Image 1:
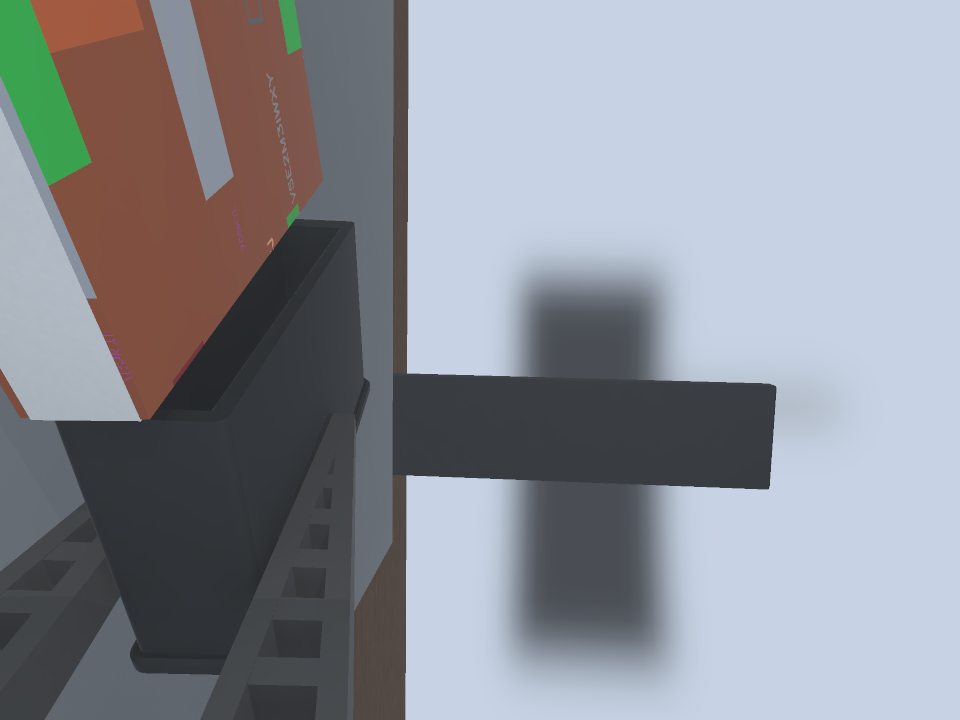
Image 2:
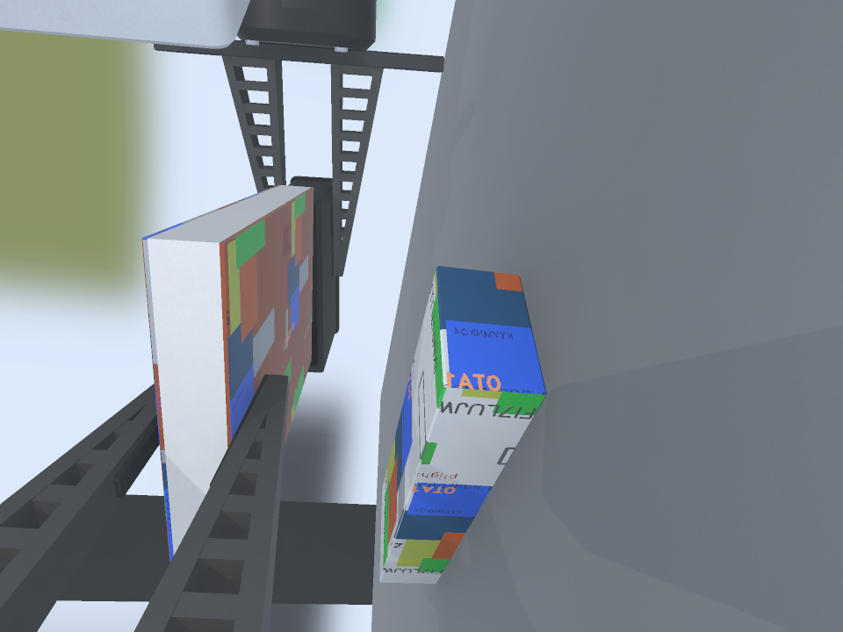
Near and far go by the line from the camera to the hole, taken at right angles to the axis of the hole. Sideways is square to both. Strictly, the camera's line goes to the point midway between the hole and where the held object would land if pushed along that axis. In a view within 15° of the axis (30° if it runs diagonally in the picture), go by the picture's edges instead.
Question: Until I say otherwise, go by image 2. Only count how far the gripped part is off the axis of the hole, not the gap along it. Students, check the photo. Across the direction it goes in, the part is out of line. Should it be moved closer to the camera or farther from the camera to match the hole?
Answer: Farther

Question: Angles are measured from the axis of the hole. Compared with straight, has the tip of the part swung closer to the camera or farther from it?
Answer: farther

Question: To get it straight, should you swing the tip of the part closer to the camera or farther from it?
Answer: closer

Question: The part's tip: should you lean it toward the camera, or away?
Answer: toward
